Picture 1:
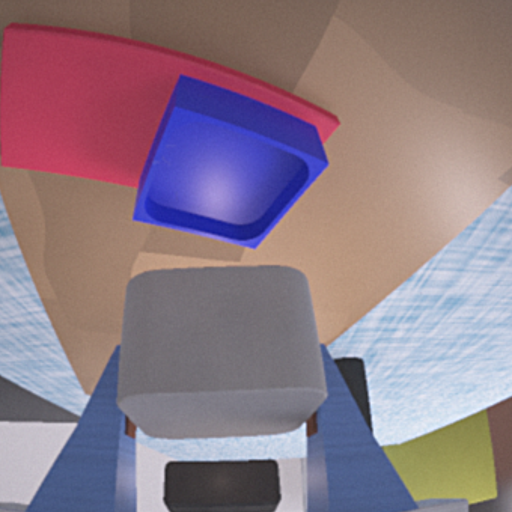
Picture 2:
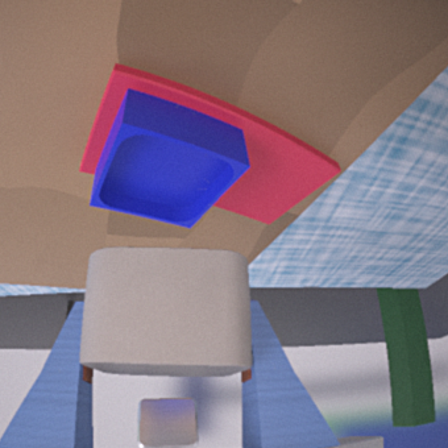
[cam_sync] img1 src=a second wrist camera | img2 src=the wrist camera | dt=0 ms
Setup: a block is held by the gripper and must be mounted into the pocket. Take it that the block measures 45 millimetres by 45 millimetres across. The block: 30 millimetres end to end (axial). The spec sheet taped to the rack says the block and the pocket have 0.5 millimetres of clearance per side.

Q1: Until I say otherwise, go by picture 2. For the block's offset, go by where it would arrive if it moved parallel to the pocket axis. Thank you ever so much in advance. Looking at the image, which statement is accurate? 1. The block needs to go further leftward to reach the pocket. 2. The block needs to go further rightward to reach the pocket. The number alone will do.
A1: 1
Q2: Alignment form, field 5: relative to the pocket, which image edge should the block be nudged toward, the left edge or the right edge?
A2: Left edge
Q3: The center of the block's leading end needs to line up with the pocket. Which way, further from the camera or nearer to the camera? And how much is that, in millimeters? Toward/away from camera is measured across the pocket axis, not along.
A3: further, 5.8 mm
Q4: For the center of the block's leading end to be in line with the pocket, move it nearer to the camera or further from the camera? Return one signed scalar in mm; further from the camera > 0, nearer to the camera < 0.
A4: 5.8
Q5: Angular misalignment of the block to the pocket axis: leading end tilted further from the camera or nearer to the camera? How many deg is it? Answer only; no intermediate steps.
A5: nearer, 3°
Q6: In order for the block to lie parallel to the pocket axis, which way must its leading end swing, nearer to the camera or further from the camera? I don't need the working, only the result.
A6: further
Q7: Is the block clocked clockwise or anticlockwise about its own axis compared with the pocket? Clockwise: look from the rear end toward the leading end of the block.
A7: anticlockwise
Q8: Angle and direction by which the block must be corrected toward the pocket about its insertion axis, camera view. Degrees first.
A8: 23° clockwise
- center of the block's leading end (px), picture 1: (218, 315)
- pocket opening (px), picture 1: (223, 190)
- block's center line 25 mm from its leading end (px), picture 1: (221, 402)
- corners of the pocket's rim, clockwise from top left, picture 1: (179, 114), (320, 166), (253, 245), (138, 217)
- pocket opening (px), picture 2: (163, 185)
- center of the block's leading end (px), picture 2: (168, 278)
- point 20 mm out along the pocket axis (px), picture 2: (162, 225)
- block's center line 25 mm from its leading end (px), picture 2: (166, 355)
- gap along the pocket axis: 43.9 mm
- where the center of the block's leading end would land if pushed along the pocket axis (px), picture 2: (169, 175)
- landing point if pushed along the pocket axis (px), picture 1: (216, 202)
